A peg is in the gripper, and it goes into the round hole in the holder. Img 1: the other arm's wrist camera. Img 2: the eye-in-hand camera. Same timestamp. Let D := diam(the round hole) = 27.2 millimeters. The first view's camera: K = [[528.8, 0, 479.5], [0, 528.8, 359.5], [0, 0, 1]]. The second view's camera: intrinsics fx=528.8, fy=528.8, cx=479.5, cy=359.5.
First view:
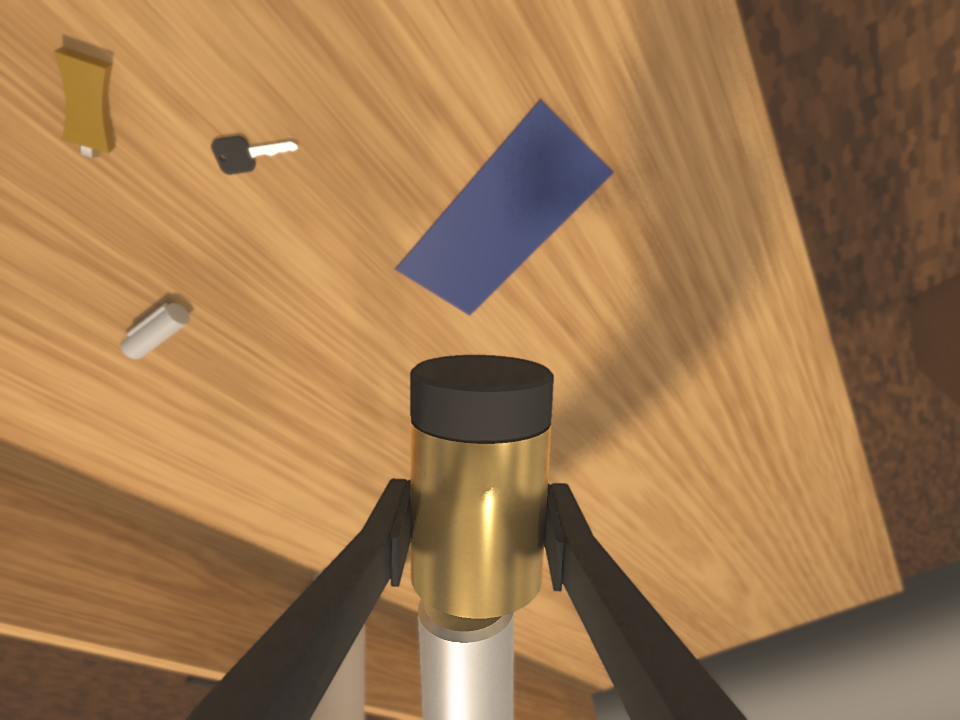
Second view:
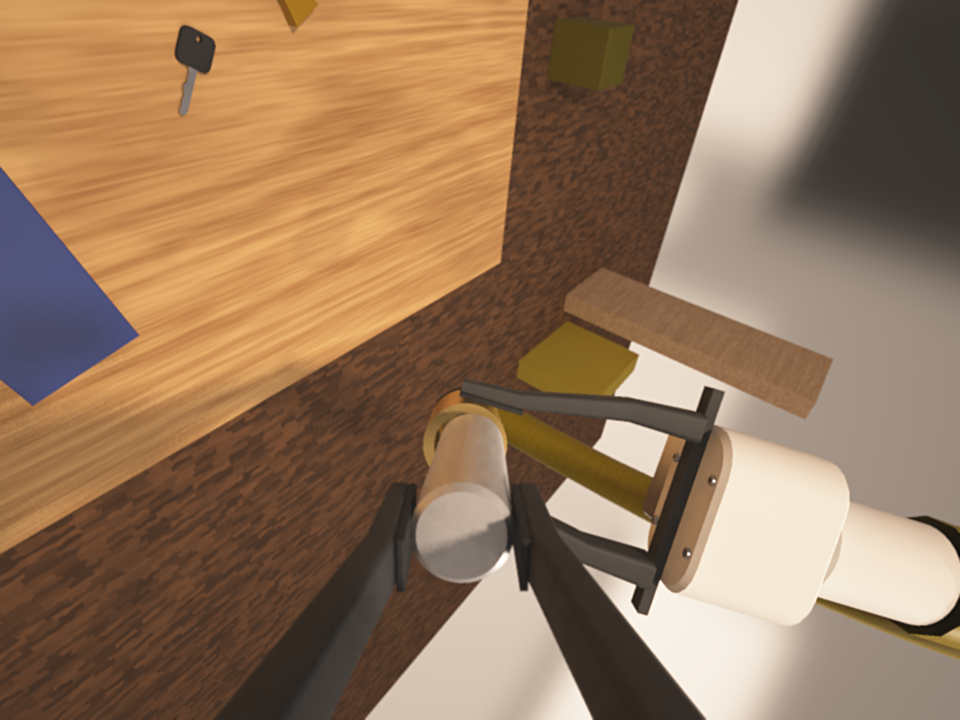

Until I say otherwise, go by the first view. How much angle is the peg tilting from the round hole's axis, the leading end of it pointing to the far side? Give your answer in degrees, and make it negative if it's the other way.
-2
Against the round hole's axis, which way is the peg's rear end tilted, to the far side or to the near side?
far side
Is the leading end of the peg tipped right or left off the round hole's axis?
left
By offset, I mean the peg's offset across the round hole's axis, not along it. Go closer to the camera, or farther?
Farther.
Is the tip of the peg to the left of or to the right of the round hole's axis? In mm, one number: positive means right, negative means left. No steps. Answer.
-3
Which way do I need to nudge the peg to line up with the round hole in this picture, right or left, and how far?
Right, 3 mm
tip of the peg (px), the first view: [465, 600]
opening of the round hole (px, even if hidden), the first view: [476, 573]
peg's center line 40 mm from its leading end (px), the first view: [468, 716]
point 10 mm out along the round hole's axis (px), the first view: [475, 604]
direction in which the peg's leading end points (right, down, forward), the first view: [-0.01, -0.97, -0.25]
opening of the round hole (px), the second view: [465, 445]
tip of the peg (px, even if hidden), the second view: [471, 444]
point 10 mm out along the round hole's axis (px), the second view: [465, 450]
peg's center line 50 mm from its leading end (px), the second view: [467, 484]
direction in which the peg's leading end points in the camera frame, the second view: [0.01, -0.10, 0.99]
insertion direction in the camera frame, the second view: [-0.03, -0.07, 1.00]
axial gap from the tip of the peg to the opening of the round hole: 7 mm
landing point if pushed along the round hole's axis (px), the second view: [471, 440]
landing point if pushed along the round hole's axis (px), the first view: [466, 577]
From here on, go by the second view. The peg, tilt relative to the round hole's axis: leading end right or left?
right
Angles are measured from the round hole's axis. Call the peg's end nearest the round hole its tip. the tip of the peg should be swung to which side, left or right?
left
